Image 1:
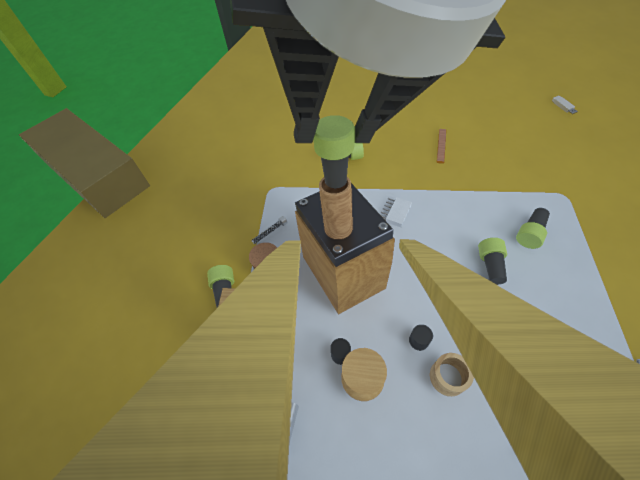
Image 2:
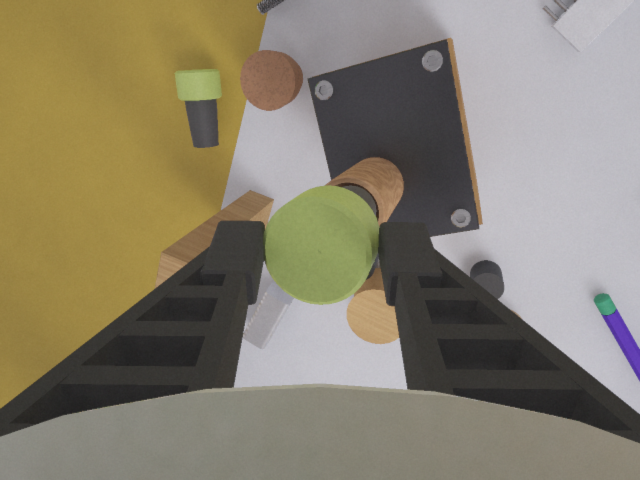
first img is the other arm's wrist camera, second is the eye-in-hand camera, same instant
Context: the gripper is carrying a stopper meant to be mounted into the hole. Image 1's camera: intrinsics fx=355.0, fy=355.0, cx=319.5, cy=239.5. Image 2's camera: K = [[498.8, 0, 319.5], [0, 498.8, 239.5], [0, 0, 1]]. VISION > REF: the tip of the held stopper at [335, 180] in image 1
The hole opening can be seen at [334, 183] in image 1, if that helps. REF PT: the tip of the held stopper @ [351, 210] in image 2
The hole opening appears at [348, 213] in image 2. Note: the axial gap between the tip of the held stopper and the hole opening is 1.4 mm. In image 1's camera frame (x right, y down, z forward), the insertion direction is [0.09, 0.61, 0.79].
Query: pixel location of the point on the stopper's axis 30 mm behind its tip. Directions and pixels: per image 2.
[325, 240]

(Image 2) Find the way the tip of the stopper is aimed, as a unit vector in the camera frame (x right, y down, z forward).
[0.25, -0.27, 0.93]

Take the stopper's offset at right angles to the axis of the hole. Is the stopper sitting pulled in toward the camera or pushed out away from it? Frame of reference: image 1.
Pushed out away from the camera, 1.3 mm.

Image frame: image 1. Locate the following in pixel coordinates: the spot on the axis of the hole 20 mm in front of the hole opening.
[332, 158]

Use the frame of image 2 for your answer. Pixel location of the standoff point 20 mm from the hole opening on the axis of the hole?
[330, 231]

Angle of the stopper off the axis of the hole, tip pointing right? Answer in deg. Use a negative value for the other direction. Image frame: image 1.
-1

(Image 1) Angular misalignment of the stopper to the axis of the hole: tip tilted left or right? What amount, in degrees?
left, 1°

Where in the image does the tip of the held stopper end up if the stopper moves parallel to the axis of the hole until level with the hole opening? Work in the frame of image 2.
[352, 209]

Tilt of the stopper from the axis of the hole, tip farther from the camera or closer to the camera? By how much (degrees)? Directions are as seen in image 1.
0°

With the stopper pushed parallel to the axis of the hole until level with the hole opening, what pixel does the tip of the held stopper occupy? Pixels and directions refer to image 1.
[335, 182]

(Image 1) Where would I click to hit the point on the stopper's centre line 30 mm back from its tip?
[333, 141]
